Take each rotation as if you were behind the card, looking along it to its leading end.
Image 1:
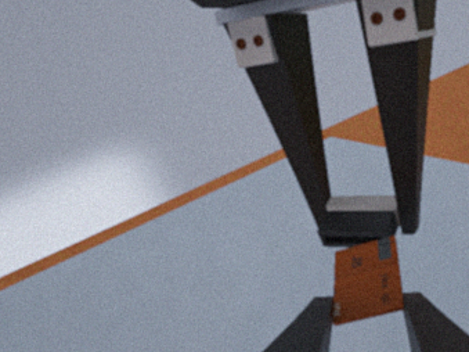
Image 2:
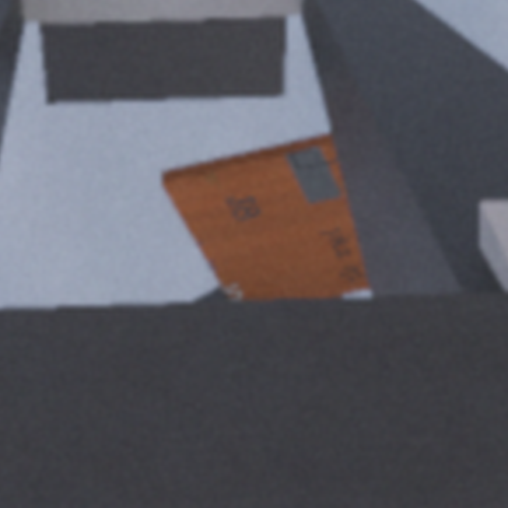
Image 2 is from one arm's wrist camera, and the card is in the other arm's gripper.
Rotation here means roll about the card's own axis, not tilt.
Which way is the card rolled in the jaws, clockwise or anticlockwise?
anticlockwise
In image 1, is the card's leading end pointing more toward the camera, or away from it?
away
